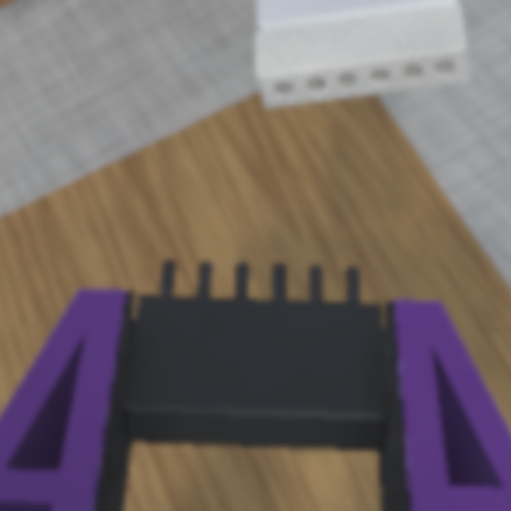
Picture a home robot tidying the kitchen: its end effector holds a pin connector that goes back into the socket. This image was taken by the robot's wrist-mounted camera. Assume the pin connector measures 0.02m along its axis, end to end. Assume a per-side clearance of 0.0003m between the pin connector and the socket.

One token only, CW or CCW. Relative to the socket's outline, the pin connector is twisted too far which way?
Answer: CW
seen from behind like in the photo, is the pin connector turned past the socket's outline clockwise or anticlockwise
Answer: clockwise
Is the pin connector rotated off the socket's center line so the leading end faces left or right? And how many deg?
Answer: 0.9° right
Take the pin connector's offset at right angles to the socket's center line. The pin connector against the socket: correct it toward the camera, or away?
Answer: toward the camera
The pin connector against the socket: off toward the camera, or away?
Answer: away
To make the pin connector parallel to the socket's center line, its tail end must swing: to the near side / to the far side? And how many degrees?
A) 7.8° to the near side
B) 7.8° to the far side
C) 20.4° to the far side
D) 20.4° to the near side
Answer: B
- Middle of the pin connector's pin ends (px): [260, 267]
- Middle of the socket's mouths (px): [364, 79]
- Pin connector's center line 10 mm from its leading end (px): [258, 345]
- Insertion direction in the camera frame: [0.00, -0.59, 0.81]
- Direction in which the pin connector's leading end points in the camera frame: [0.02, -0.48, 0.88]
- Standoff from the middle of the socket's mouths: 24.5 mm
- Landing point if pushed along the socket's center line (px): [261, 88]
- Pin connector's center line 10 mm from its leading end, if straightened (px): [260, 355]
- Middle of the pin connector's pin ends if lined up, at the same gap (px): [378, 258]
